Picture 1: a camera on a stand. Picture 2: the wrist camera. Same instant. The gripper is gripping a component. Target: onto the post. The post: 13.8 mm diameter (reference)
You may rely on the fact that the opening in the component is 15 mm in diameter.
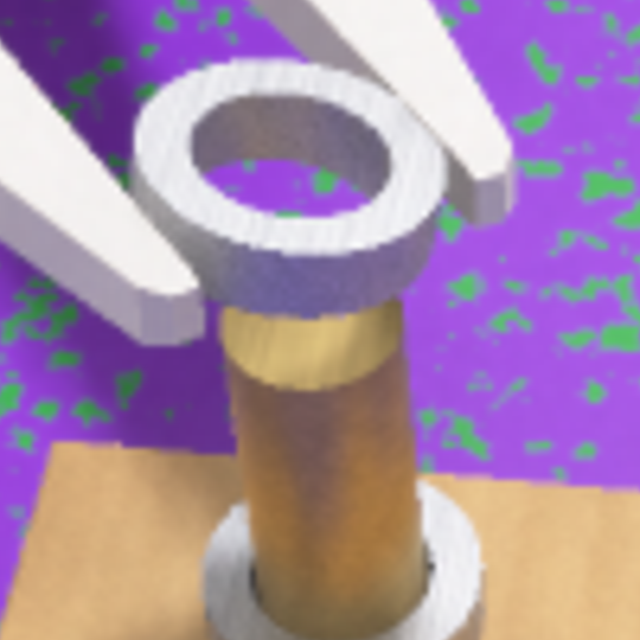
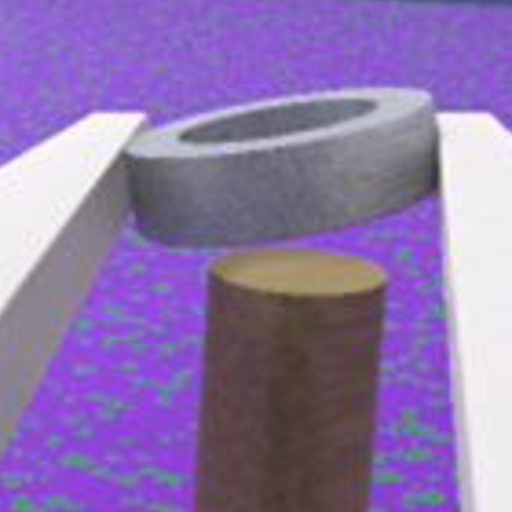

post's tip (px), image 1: (312, 321)
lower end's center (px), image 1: (281, 222)
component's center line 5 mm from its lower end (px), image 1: (289, 168)
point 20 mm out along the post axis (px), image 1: (289, 124)
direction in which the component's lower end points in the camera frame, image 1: [-0.18, 0.69, 0.71]
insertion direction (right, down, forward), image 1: [0.01, 0.60, 0.80]
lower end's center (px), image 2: (292, 203)
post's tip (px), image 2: (298, 269)
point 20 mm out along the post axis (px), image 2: (317, 11)
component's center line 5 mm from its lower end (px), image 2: (281, 137)
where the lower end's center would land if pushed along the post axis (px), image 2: (286, 285)
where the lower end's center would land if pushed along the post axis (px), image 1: (288, 279)
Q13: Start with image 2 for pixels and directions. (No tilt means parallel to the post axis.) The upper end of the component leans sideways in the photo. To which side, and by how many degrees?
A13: Left, 13°
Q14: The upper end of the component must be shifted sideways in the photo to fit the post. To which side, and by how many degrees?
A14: Right, 13°
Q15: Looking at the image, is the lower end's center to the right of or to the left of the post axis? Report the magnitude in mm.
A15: 0.8 mm left
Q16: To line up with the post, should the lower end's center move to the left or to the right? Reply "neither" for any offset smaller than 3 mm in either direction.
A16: neither
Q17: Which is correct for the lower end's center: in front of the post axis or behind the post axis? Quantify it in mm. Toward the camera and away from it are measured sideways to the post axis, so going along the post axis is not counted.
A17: 4.7 mm in front
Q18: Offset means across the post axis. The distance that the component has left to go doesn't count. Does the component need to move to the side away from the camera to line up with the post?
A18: Yes
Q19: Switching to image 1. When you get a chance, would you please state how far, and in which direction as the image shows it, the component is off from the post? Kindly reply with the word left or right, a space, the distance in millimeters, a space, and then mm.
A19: left 1.4 mm
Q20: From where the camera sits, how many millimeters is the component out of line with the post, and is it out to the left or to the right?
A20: 1.4 mm, to the left
